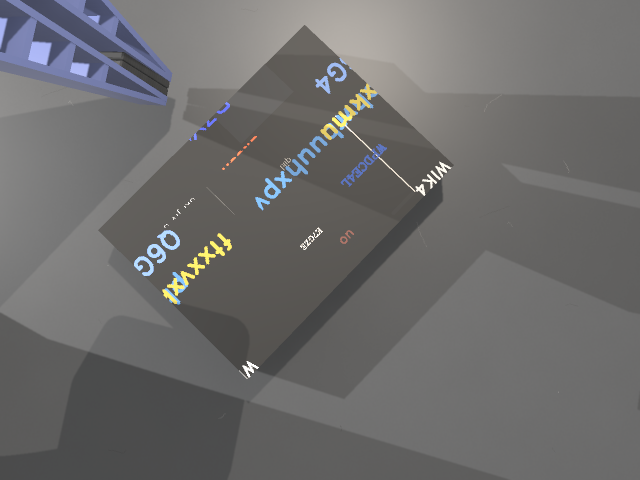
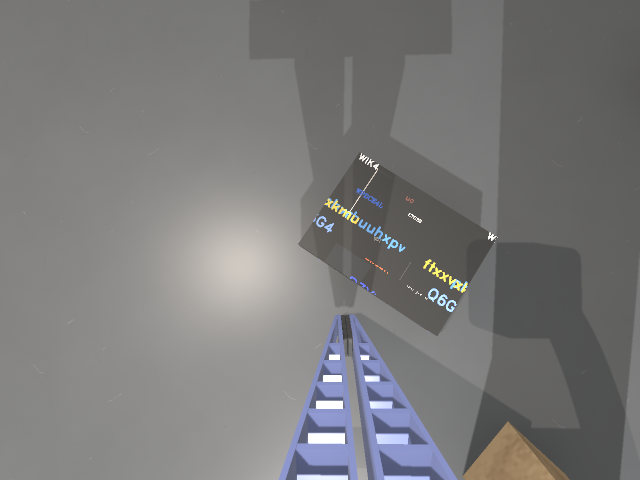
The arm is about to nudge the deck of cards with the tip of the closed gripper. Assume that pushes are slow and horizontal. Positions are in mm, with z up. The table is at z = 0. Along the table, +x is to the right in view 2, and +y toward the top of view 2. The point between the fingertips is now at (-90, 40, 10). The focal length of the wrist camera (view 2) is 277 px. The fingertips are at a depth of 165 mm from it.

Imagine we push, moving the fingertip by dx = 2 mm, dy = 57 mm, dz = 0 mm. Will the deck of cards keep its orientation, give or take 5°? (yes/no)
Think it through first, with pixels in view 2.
The push goes from (344, 323) to (347, 228).
In view 2, it goes mostly up.
The center of mass is at (393, 242).
The push's line passes left of the center of mass.
Pushing up, left of the center of mass, turns it clockwise.
Answer: no
